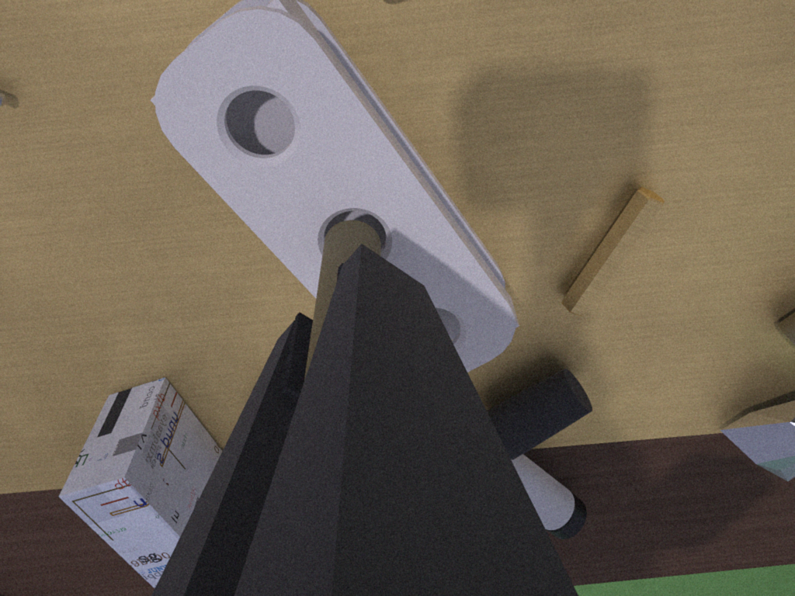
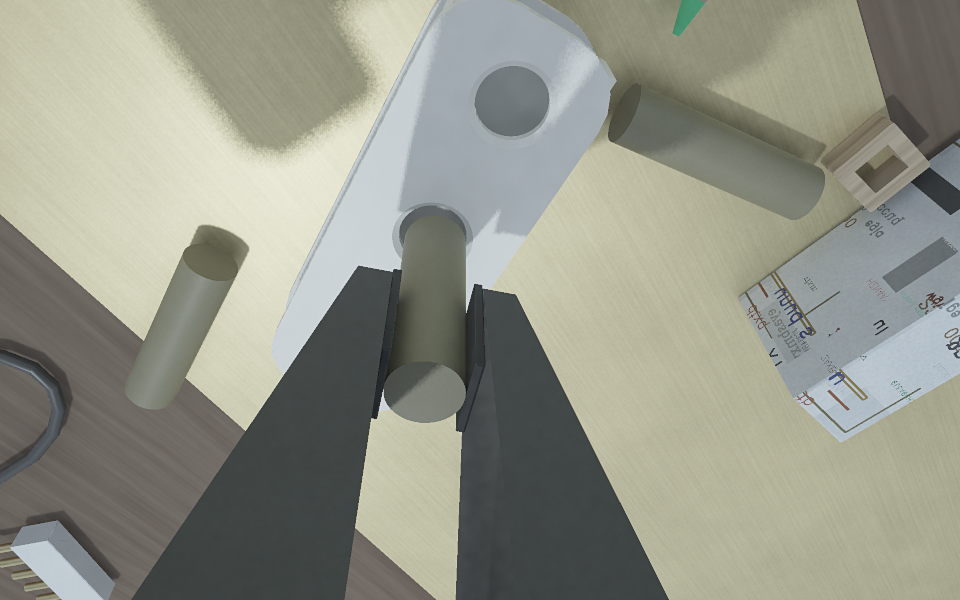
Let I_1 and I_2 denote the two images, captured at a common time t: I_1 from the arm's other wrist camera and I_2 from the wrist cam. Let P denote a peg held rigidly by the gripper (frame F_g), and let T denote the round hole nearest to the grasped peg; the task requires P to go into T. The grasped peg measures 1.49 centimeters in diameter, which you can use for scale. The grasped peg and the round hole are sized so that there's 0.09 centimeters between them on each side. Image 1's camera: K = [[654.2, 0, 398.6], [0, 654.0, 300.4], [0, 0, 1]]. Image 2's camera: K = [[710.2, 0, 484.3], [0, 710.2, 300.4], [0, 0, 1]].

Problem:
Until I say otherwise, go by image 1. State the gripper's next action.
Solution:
It's lined up and straight, so guide it straight in.
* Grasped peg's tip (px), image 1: (352, 245)
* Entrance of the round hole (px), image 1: (355, 241)
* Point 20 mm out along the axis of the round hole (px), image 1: (352, 283)
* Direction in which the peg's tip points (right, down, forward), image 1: [-0.02, -0.57, 0.82]
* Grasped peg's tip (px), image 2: (435, 242)
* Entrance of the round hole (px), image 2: (432, 238)
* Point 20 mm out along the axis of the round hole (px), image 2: (429, 283)
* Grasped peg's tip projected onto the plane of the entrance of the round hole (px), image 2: (435, 240)
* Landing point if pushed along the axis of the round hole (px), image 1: (352, 243)
